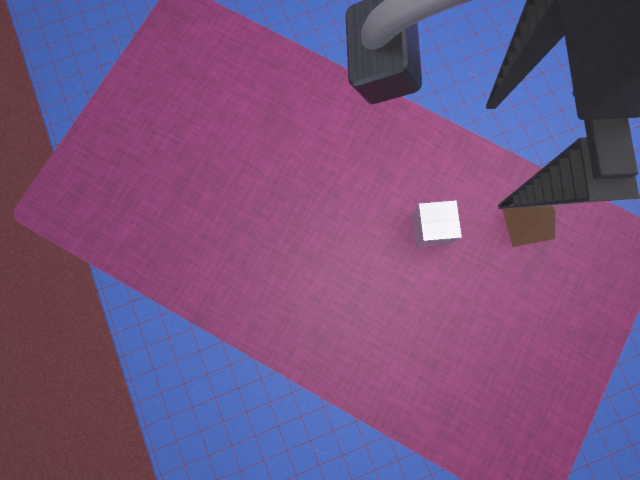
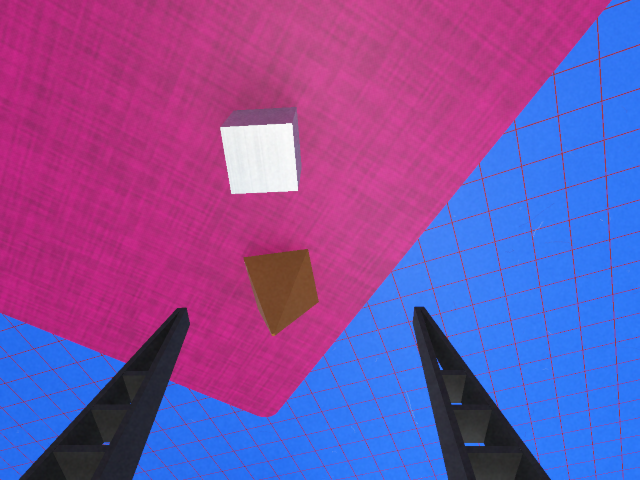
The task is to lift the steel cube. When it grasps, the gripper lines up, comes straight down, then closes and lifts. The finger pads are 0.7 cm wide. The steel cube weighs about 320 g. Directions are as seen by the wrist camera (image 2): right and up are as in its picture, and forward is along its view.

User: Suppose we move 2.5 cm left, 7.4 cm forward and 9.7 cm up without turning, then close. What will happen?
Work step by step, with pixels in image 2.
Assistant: Open fingertips: [181, 91] and [328, 89]
Their height above the table: 2.0 cm
Way in: clear.
Between the pads: nothing. They close 0.9 cm to the side of it.
Answer: The fingers miss it, and close on air.
